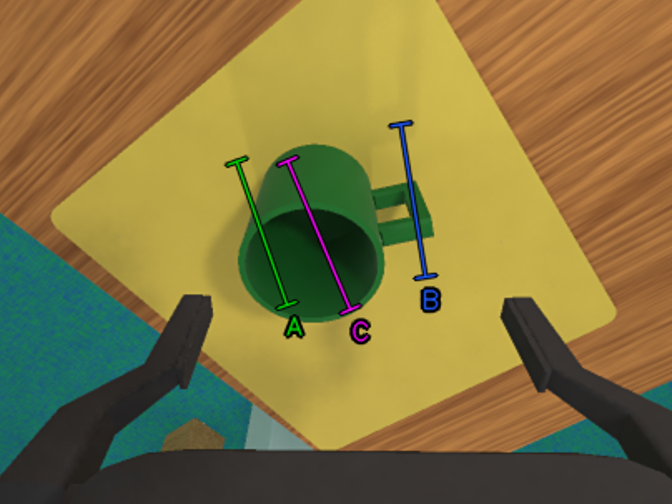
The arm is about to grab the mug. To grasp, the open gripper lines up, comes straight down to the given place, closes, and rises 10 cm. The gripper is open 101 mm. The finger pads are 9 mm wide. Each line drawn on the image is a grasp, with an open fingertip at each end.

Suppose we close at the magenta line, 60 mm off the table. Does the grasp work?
Yes
